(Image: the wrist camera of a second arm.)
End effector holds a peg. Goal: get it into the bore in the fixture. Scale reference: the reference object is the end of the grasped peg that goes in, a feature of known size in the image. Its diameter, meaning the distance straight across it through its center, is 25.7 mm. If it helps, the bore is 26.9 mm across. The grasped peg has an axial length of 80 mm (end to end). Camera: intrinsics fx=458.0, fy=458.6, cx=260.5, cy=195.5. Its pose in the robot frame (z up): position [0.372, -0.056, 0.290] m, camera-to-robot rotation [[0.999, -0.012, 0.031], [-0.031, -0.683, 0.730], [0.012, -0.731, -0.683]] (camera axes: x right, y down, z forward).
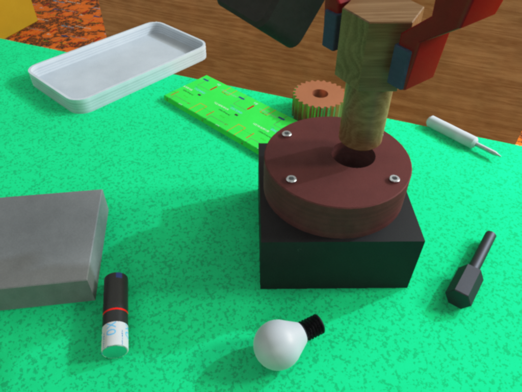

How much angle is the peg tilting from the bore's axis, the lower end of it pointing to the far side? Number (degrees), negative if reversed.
2
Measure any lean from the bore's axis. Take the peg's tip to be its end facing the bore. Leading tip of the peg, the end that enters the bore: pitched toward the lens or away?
Away
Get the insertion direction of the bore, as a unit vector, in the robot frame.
[0.00, 0.00, -1.00]
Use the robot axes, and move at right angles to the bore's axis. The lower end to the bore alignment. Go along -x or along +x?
-x
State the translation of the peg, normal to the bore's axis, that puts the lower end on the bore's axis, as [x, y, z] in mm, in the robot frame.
[-2.7, -1.8, 0.0]
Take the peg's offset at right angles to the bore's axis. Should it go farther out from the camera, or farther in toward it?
Farther in toward the camera, 2.5 mm.
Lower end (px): [359, 139]
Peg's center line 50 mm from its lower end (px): [373, 63]
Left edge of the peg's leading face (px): [341, 136]
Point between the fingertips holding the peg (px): [375, 59]
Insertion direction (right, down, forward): [-0.01, 0.73, 0.68]
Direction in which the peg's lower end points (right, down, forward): [0.01, 0.71, 0.70]
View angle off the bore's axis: 53°
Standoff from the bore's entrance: 9.6 mm
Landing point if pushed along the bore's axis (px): [357, 152]
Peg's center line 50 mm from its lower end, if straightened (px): [374, 62]
